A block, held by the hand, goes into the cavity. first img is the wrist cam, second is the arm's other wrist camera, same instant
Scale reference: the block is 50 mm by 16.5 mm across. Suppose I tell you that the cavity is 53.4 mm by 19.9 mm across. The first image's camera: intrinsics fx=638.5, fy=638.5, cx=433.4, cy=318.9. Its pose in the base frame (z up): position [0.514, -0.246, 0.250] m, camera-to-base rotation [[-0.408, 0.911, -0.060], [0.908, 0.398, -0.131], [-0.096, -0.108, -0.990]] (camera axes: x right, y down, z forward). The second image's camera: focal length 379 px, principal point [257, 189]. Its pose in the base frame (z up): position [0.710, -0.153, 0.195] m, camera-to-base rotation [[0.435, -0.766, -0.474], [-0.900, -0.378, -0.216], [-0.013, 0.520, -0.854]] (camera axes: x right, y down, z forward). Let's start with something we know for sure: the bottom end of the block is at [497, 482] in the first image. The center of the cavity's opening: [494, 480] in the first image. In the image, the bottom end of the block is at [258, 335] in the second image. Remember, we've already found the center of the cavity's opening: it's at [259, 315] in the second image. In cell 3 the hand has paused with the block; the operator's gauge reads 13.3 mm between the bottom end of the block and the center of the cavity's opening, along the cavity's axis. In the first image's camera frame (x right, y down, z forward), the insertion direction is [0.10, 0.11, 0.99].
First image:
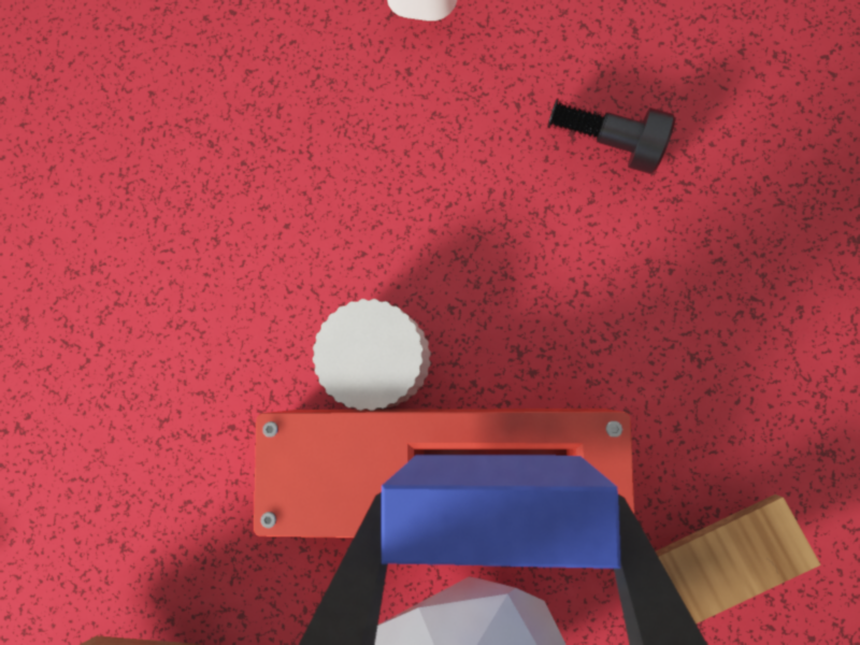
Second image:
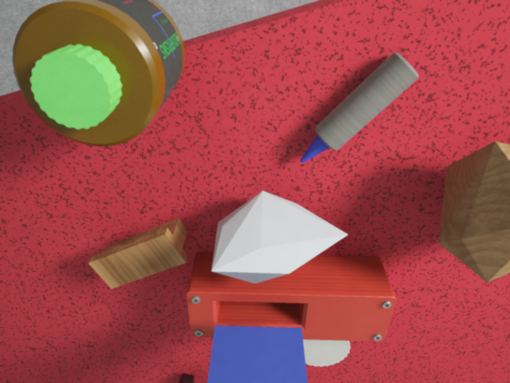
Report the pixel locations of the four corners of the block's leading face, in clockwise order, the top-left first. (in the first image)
[418, 457], [577, 457], [579, 508], [418, 506]

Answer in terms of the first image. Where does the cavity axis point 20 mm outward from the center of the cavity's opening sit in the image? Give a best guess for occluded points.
[494, 490]

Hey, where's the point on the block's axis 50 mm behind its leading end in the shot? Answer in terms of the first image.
[498, 515]

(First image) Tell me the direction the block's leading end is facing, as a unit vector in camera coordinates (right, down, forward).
[0.10, 0.10, 0.99]

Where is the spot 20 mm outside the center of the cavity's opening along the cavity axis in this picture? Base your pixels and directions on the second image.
[259, 343]

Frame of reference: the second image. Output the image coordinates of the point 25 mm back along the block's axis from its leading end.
[257, 374]

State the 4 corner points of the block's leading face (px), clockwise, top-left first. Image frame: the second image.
[216, 325], [300, 327], [298, 344], [217, 342]

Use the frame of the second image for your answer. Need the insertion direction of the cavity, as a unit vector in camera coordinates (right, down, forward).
[0.01, -0.52, 0.85]

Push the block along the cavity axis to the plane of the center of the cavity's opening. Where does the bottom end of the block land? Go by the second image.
[258, 316]

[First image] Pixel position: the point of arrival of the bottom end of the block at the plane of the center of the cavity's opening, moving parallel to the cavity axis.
[497, 476]

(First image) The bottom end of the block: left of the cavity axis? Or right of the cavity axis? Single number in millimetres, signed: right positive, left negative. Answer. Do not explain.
1

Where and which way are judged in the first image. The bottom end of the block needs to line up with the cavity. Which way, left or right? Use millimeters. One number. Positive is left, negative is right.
1

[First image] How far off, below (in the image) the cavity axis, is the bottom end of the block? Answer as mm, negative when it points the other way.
-1

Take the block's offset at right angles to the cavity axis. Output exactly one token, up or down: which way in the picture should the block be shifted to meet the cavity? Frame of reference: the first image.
down

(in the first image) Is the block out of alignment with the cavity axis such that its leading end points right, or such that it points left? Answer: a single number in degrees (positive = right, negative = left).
0

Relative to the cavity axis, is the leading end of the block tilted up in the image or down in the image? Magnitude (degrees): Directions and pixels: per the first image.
0°

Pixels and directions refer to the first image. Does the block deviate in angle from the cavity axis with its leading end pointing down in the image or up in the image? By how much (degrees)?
0°

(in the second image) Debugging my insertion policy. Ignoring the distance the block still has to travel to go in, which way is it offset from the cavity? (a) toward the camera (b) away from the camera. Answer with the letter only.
b

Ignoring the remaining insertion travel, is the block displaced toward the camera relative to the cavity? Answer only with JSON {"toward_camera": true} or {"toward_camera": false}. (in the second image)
{"toward_camera": false}
